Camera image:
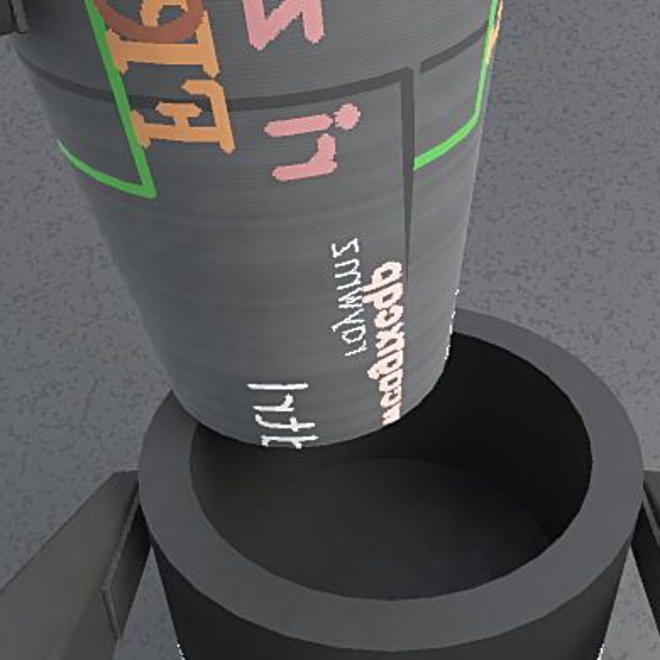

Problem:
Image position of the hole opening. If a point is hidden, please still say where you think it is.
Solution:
(390, 438)

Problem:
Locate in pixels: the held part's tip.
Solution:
(308, 343)

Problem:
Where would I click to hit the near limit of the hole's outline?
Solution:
(406, 599)

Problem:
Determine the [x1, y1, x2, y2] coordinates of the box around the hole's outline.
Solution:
[189, 325, 592, 598]

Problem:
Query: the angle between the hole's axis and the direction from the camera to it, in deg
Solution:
48

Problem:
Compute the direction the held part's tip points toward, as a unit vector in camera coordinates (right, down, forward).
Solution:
[0.04, 0.70, 0.71]

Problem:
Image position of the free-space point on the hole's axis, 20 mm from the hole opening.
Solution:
(390, 317)

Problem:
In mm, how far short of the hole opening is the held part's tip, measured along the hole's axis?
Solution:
2 mm

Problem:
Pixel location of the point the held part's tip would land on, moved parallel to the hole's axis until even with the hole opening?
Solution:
(308, 354)

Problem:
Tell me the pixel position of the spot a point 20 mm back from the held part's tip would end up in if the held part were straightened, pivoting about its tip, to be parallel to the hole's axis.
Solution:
(299, 226)

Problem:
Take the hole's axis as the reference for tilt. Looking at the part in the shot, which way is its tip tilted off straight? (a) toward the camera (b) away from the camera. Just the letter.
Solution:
b

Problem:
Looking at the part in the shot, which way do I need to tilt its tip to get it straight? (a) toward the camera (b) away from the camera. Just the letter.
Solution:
a

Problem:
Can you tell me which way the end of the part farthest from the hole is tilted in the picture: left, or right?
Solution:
Left

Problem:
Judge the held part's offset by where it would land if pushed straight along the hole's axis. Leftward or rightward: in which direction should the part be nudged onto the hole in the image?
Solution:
Rightward

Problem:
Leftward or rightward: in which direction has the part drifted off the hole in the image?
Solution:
Leftward

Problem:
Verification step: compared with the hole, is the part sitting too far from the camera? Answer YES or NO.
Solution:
YES

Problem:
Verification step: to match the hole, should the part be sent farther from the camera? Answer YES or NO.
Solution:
NO
